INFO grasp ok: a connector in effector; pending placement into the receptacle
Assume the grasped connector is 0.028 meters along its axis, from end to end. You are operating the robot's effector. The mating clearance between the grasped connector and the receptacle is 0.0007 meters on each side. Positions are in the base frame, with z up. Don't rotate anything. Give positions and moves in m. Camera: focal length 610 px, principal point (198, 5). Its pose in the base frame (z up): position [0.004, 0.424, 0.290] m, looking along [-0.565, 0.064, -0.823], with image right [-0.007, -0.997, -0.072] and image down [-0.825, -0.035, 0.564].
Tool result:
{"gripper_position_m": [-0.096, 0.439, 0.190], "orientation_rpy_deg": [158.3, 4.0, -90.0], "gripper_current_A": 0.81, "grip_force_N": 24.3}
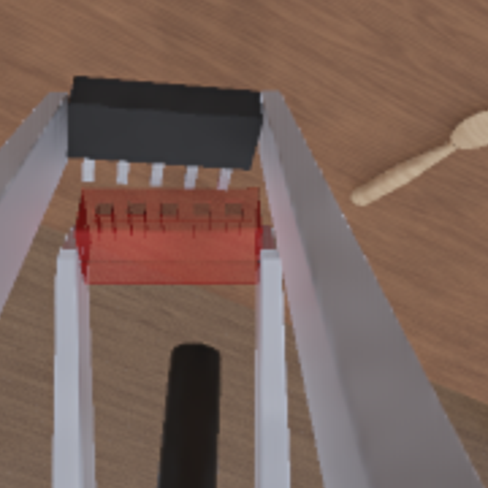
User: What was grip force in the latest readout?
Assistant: 24.3 N
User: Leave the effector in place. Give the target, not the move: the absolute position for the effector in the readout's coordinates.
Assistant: [-0.096, 0.439, 0.190]
